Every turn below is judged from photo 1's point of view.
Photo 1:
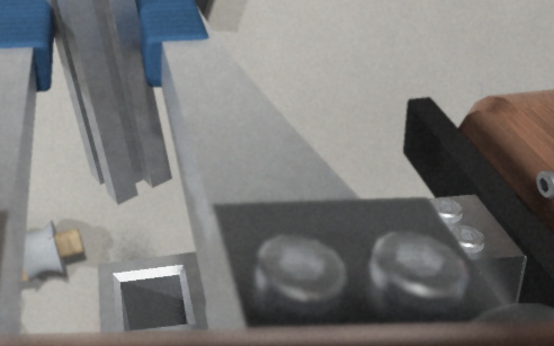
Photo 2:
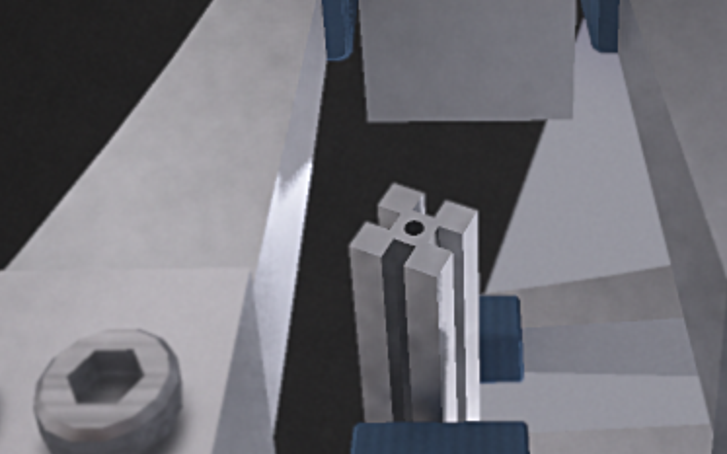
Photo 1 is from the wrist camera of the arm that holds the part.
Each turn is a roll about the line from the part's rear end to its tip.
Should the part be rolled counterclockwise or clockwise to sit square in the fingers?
Clockwise

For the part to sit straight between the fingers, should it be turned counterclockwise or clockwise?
Clockwise
